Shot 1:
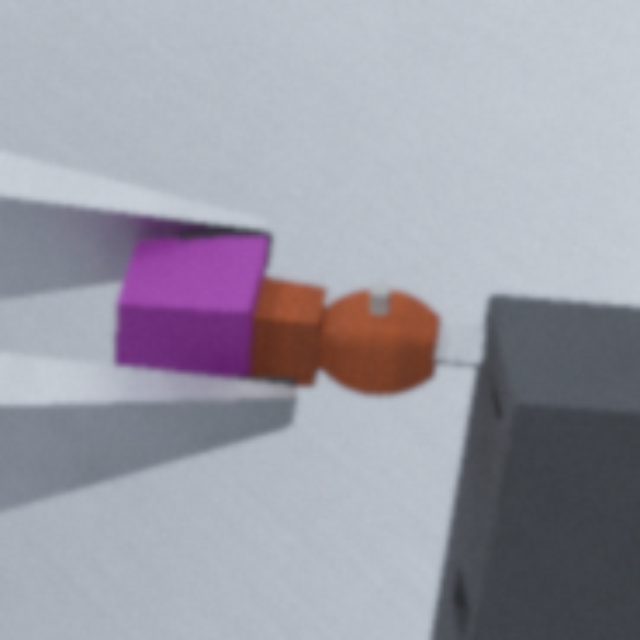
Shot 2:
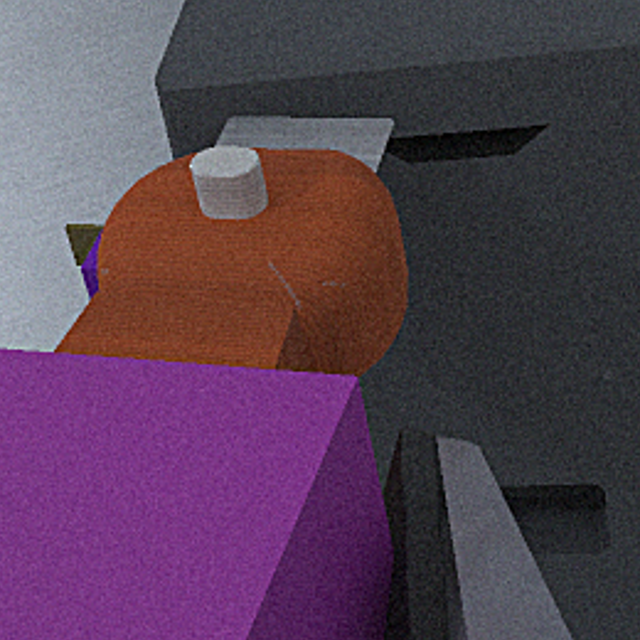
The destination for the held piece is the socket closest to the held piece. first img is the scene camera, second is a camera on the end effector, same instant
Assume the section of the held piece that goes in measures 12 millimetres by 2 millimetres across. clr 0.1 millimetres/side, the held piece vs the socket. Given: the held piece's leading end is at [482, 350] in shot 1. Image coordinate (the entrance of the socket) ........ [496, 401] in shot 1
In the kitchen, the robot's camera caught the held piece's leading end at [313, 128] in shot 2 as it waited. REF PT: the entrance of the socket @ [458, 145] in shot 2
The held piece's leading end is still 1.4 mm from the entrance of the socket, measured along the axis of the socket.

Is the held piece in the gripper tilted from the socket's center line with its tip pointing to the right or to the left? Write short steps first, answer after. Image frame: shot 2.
Tip at [313, 128]
30 mm back along its center line: [176, 444]
If it were straight, that would be at [256, 412]
The difference has a component of 78.5 px to the left
At about 18.44 px/mm, that's 78.5 / 18.44 = 4.3 mm
Its back end leans asin(4.3 / 30) = 8° that way, so its tip points to the right
So: Right
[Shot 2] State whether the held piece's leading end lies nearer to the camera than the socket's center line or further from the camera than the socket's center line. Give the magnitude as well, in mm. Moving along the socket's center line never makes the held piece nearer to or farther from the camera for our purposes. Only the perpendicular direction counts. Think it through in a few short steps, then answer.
Shot 2: tip at [313, 128], socket at [458, 145]
Shot 1: tip at [482, 350], socket at [496, 401]
Let g be the gap along the axis, d the offset away from shot 2's camera, and s the offset to the right in shot 2
s ≈ -10.0 mm
In shot 2 it looks -0.7 mm out along the axis: 0.51 g + 0.85 d + 0.07 s = -0.7
In shot 1 it looks 2.6 mm out along the axis: 0.98 g + 0.12 d - 0.13 s = 2.6
Solving: g = 1.4 mm, d = -0.9 mm
So: Nearer, 0.9 mm
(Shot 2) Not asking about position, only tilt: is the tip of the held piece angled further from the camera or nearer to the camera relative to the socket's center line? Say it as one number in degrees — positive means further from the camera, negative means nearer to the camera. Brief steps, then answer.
Tip at [313, 128]
30 mm back along its center line: [176, 444]
If it were straight, that would be at [256, 412]
The difference has a component of 49.9 px further from the camera
At about 14.04 px/mm, that's 49.9 / 14.04 = 3.6 mm
Its back end leans asin(3.6 / 30) = 7° that way, so its tip points nearer to the camera
So: -7
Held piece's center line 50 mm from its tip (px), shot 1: [141, 321]
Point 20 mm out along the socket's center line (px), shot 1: [359, 390]
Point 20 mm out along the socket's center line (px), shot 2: [450, 320]
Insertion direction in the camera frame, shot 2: [0.19, -0.49, 0.85]
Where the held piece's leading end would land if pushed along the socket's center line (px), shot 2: [315, 118]
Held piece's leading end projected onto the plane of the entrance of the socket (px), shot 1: [492, 351]
